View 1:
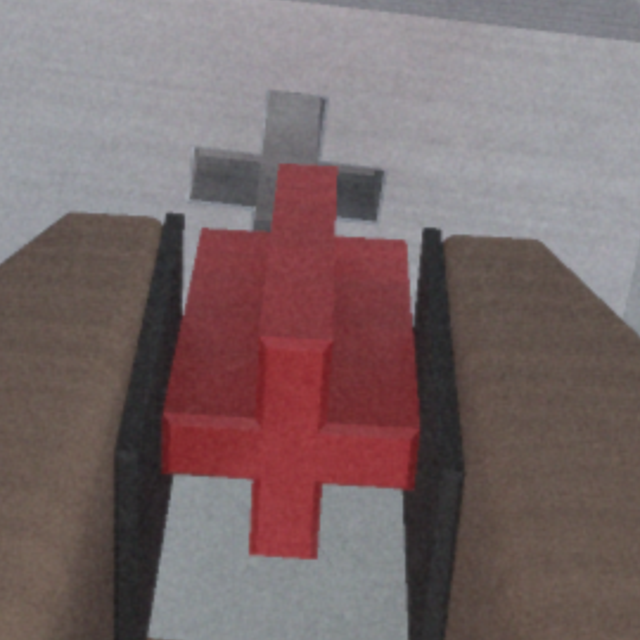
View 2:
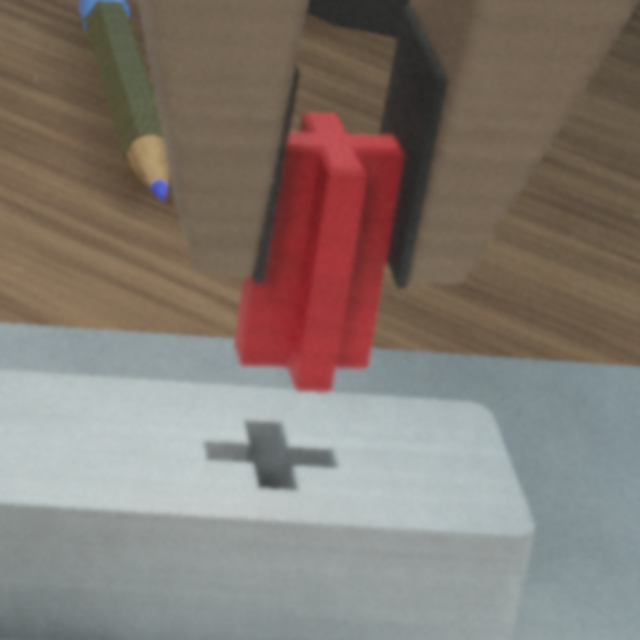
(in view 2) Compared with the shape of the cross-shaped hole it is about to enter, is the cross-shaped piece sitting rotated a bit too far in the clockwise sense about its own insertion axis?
No
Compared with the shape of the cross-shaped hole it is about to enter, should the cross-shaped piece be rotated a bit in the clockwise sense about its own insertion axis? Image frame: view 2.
Yes
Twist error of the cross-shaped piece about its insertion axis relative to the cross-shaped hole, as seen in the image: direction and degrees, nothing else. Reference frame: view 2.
counterclockwise 4°
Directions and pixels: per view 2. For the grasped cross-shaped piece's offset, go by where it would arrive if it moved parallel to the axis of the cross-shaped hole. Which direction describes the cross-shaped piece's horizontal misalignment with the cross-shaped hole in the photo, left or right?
Right
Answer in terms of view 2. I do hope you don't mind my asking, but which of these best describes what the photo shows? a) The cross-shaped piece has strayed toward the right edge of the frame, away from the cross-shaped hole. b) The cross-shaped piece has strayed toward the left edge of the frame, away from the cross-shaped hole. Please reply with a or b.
a
